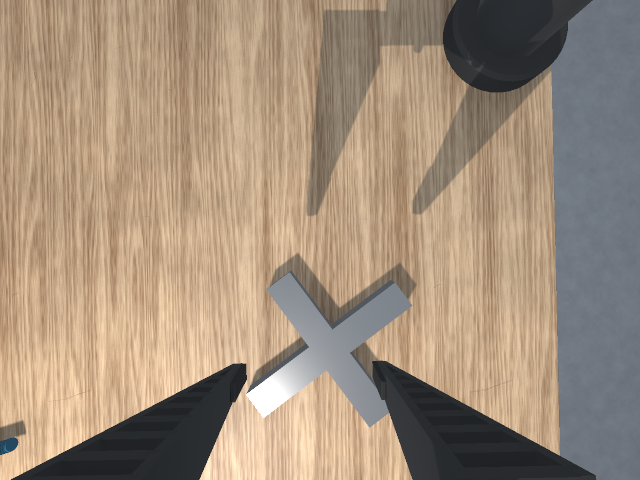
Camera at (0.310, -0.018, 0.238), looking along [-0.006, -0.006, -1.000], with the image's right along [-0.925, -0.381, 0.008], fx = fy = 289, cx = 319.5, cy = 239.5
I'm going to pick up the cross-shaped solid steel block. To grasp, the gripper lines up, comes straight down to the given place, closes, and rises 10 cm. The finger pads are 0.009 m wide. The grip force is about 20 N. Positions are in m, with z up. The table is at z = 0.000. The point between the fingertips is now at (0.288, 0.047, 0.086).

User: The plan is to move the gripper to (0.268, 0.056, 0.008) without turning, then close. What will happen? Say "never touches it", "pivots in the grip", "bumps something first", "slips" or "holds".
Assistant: holds
